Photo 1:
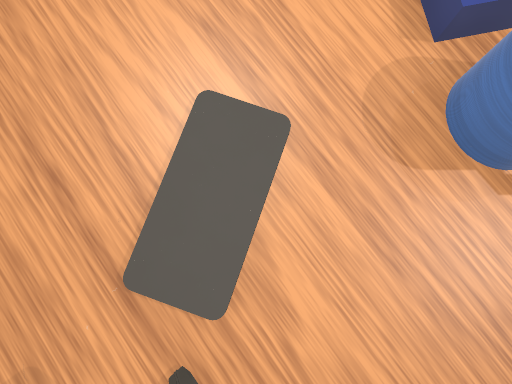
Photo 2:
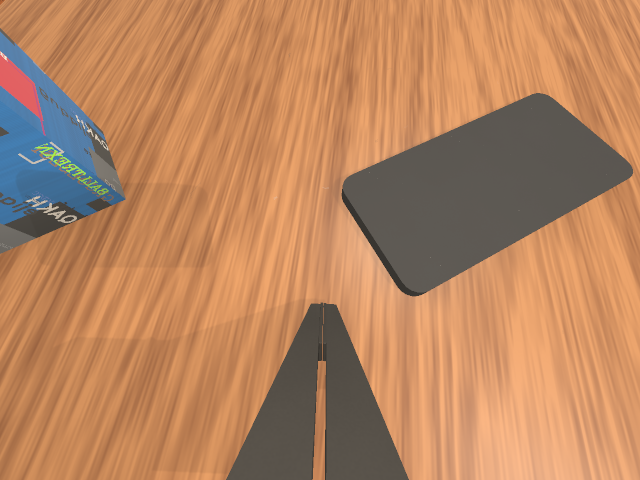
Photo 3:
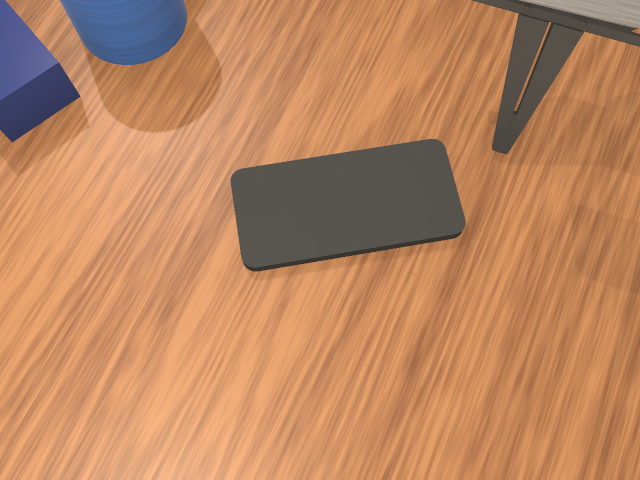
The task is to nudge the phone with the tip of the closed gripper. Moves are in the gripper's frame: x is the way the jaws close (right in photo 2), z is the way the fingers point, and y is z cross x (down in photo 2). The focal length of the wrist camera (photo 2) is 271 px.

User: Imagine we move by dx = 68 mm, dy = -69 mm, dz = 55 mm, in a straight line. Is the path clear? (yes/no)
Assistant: no
